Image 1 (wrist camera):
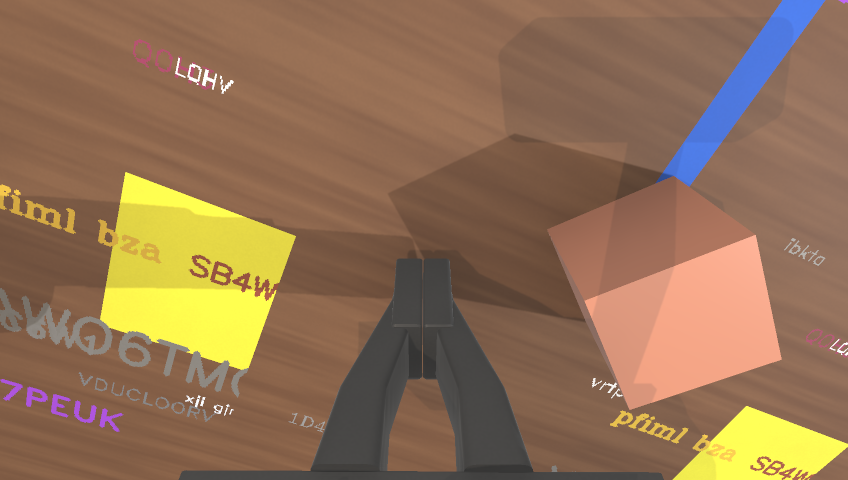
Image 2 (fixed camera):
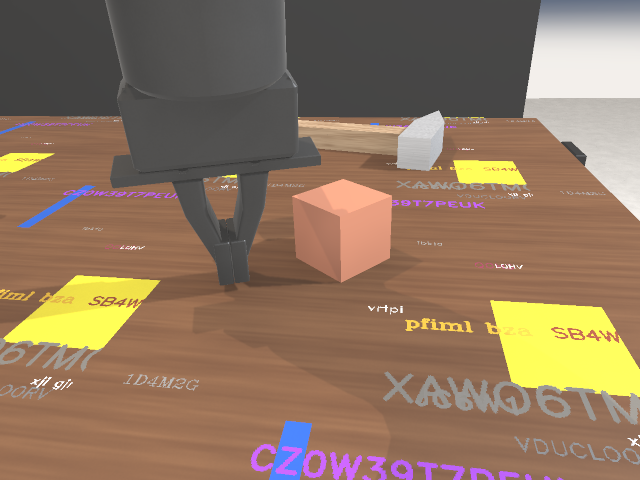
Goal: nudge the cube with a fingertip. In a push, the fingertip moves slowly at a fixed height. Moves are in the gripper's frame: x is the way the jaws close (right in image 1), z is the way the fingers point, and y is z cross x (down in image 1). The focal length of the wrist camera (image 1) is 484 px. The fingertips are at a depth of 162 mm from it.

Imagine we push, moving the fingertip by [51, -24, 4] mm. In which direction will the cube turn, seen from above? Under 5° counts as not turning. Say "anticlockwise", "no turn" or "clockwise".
clockwise

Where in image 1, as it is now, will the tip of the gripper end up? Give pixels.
[586, 219]

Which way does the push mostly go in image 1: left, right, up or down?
right

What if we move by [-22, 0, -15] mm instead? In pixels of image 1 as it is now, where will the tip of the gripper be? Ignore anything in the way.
[352, 317]
